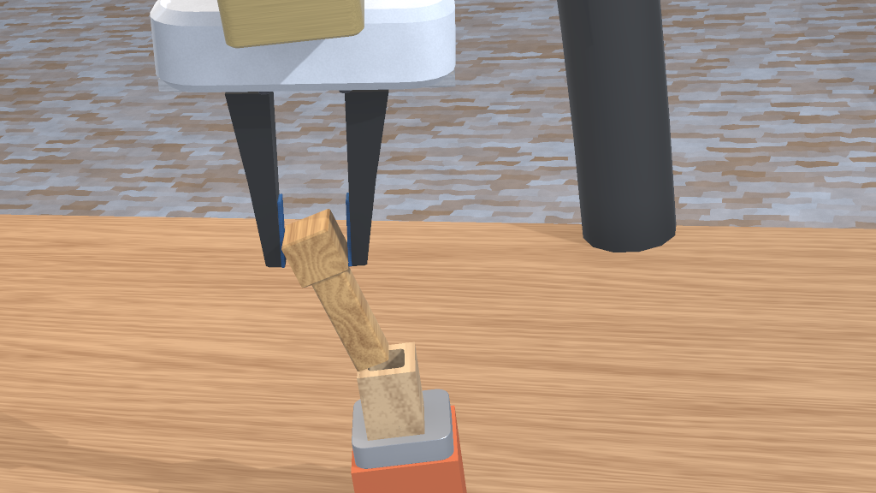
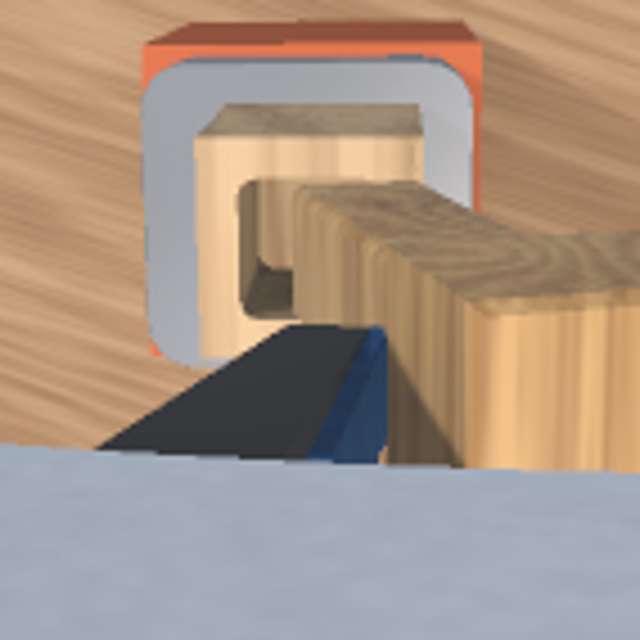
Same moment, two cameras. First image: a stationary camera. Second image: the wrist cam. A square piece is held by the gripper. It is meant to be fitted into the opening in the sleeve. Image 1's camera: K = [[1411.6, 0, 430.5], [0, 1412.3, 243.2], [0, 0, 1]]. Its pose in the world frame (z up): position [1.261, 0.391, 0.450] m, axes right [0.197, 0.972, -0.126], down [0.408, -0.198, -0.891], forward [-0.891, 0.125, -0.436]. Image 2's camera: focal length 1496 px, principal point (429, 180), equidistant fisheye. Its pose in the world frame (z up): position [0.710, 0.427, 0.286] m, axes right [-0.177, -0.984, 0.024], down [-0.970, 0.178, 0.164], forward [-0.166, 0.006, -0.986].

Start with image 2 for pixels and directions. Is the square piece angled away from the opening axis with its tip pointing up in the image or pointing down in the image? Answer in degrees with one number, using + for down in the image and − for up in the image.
+1

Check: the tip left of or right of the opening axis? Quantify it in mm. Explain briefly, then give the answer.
Tip at (358, 250), opening at (310, 249)
Gap along the axis ≈ 2.5 mm
Pushed straight in, it lands at (359, 246)
Its miss has a component of 49.2 px right
Scale that way ≈ 8.13 px/mm
Offset = 49.2 / 8.13 = 6.1 mm
Answer: Right, 6.1 mm
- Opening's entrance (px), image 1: (386, 359)
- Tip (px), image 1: (373, 357)
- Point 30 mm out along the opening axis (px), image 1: (377, 305)
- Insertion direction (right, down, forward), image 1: [0.13, 0.89, 0.44]
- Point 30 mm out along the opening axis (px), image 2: (294, 310)
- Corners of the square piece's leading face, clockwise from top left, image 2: (290, 185), (424, 179), (424, 312), (292, 321)
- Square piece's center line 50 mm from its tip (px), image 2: (499, 356)
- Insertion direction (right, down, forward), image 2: [-0.02, -0.16, 0.99]
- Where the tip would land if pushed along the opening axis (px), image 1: (373, 361)
